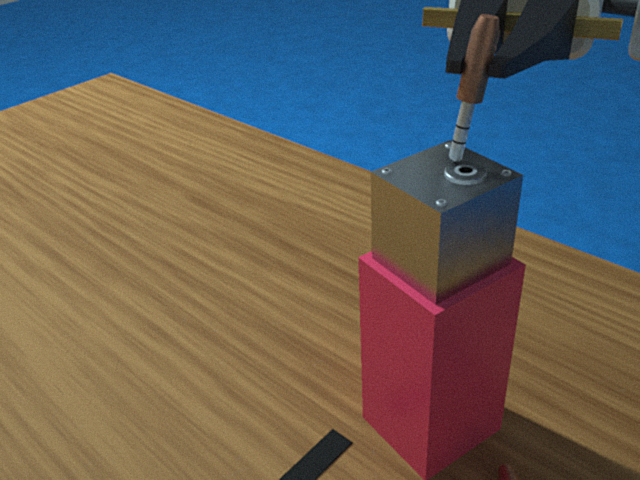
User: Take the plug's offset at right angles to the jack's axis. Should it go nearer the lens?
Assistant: Yes

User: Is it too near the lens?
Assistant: No

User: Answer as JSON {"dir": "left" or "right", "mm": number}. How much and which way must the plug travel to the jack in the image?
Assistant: {"dir": "right", "mm": 5.4}

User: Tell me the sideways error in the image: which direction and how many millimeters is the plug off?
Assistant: Left, 5.4 mm

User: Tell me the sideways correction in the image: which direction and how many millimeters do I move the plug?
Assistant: Right, 5.4 mm

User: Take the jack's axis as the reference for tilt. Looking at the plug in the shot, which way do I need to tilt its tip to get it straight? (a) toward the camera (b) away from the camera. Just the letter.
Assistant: b

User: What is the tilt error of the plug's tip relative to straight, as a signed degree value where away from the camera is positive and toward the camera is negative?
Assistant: -6°

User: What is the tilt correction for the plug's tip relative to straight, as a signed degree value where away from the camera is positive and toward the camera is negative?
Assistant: +6°

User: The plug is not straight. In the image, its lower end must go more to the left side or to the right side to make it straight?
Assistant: right

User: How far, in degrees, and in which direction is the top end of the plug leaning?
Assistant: 9° to the right

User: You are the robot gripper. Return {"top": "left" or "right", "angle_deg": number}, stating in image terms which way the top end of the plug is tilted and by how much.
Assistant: {"top": "right", "angle_deg": 9}
